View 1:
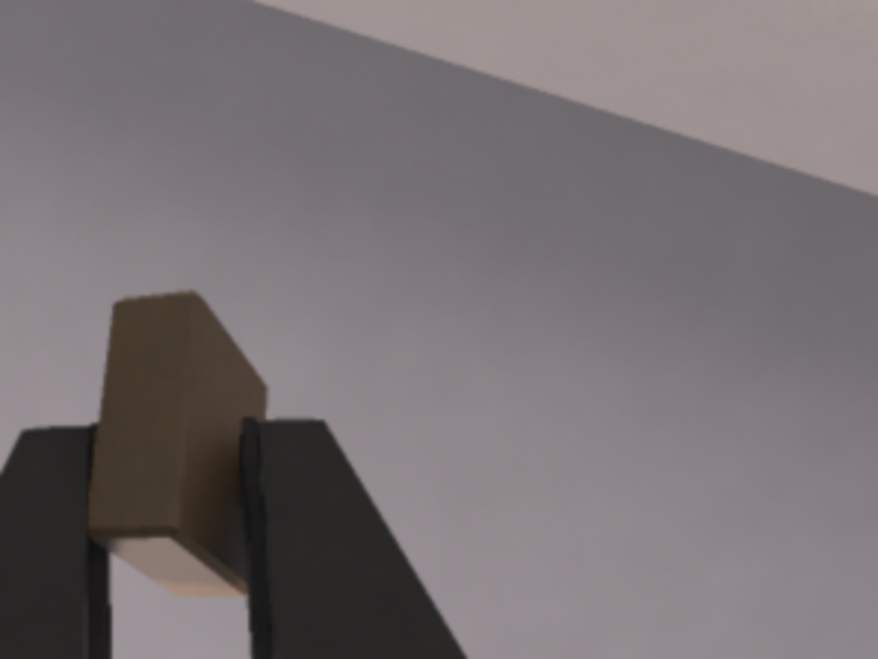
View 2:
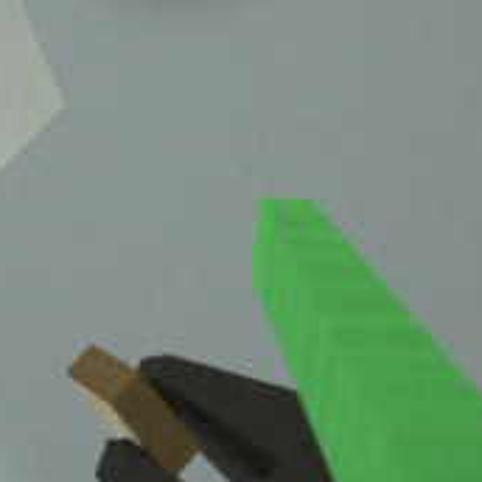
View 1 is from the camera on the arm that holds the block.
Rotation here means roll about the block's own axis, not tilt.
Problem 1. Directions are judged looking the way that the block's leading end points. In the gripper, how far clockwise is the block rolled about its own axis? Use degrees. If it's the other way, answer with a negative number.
-21.5
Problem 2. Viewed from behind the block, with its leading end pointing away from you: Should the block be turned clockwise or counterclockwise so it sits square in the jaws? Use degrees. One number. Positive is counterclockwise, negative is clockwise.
-21.5
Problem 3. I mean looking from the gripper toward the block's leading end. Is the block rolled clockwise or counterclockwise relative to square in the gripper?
Counterclockwise
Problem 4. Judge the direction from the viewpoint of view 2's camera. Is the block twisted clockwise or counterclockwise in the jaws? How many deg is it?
21.5 deg clockwise
